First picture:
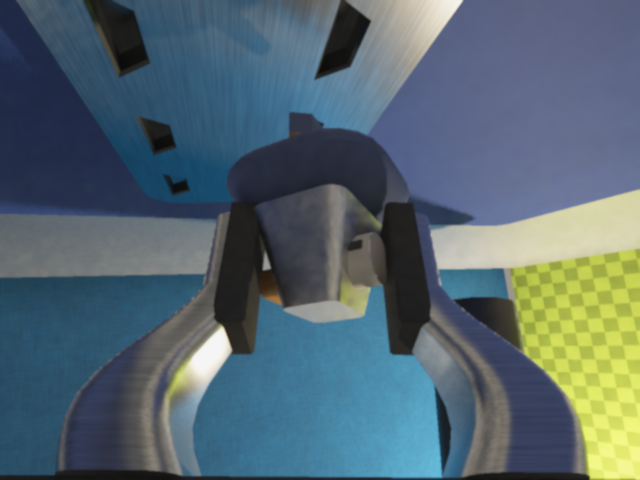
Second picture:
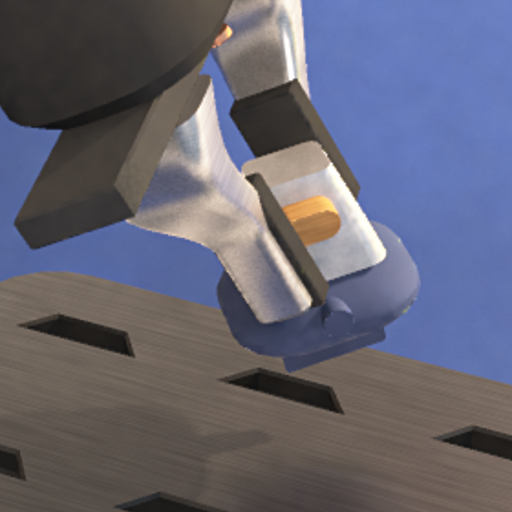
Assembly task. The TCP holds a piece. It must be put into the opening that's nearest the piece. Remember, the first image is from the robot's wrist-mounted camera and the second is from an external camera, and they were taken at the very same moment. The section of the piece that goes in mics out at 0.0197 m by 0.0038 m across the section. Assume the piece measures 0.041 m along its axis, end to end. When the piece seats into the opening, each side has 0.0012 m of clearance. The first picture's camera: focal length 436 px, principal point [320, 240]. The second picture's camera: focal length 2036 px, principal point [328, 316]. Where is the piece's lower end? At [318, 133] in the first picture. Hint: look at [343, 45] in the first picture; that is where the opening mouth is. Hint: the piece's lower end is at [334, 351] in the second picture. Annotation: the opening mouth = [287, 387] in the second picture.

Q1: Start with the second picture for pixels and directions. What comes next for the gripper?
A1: Swing the piece's back end 14 deg to the right, pivoting on its tip. Roll it 38 deg clockwise, as seen from its back end. Shift the piece 0.0087 m to the left and 0.0083 m away from the viewer. Then push it straight in.
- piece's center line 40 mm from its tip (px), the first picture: [324, 307]
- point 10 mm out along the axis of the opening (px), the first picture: [348, 89]
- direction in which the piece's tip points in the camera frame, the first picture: [-0.03, -0.92, 0.40]
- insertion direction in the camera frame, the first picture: [-0.10, -0.98, 0.17]
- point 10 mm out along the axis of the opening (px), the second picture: [288, 344]
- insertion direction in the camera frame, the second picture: [-0.03, 0.83, 0.55]
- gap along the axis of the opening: 0.0144 m
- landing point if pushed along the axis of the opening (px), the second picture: [331, 414]
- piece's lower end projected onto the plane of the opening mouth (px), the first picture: [312, 74]
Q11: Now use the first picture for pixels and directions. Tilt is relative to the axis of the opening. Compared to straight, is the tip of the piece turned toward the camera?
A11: No
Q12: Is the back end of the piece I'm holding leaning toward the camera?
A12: Yes.
